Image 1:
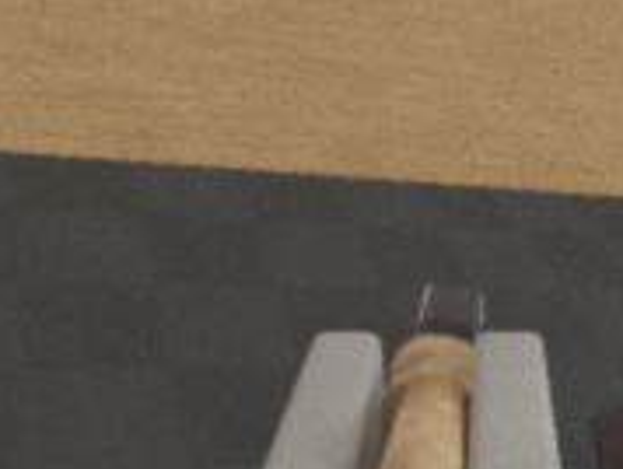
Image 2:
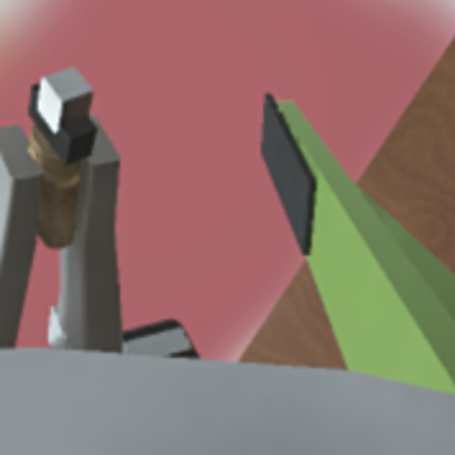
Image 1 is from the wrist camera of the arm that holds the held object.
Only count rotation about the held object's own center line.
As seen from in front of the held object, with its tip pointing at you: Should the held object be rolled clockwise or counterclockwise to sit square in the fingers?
Clockwise
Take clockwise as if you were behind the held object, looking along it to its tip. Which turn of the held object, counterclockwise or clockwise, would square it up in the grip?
Counterclockwise
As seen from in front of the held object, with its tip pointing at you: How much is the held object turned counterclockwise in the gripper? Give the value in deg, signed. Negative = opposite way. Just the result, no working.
12
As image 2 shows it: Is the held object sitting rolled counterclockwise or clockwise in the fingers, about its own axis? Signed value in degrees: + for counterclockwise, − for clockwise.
12
